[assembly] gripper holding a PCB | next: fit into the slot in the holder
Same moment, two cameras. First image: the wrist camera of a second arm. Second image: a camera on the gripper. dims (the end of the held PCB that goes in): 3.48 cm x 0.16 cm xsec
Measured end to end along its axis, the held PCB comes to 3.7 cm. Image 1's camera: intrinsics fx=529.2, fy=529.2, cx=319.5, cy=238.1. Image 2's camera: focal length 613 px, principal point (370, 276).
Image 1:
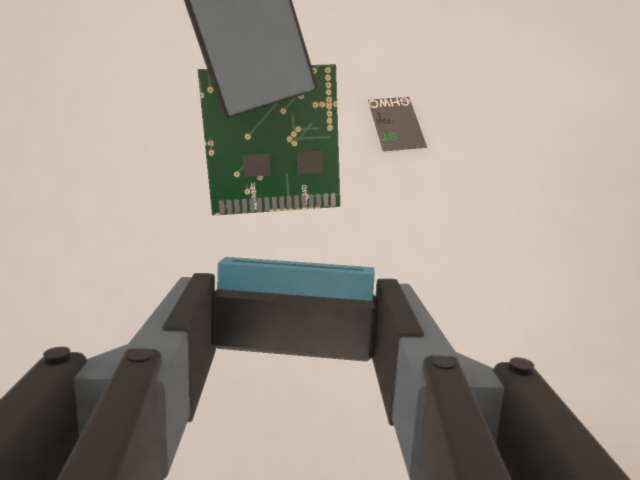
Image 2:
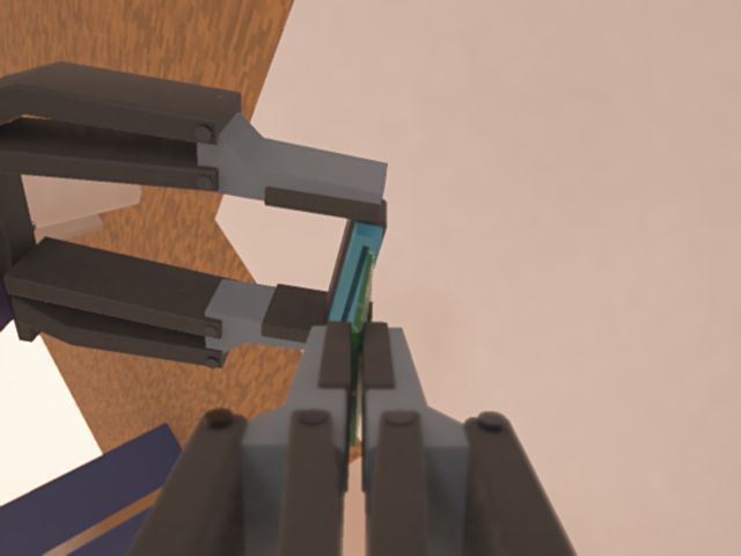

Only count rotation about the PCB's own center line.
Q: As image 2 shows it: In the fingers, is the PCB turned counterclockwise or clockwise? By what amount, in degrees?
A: 0°
